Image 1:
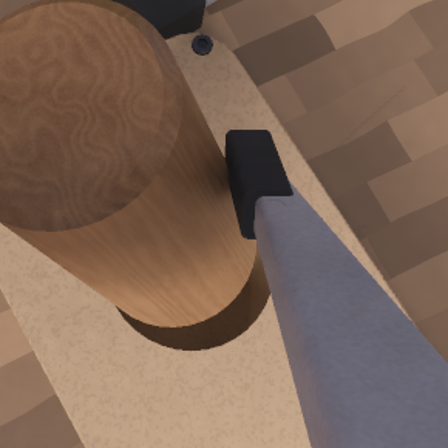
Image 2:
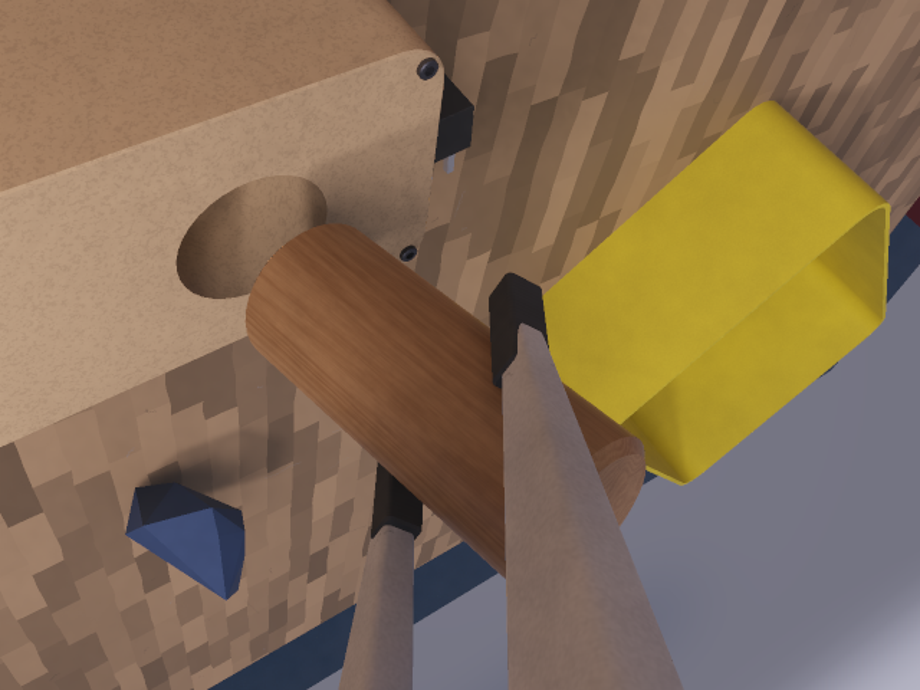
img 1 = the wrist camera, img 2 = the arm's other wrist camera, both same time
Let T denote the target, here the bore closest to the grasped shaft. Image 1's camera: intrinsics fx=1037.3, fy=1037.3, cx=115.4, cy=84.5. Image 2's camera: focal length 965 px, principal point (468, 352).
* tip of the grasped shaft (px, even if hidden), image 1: (174, 244)
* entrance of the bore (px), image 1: (189, 263)
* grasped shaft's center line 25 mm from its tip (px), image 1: (146, 211)
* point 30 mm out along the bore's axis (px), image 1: (200, 231)
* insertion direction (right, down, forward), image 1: [0.00, 0.36, 0.93]
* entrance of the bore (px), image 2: (254, 239)
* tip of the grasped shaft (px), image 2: (306, 288)
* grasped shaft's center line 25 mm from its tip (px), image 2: (385, 353)
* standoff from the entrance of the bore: 19.2 mm
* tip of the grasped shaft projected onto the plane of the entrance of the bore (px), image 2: (261, 225)
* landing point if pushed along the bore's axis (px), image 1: (169, 264)
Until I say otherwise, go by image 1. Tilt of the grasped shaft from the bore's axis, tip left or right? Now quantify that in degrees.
14.4° right
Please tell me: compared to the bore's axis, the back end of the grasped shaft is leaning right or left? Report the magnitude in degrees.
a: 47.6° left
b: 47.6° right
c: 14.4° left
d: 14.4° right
c
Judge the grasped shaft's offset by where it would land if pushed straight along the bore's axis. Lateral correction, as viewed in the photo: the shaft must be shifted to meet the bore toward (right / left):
Right
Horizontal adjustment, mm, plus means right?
4.1 mm
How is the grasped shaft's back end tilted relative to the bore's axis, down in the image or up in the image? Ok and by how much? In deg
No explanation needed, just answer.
1.1° up
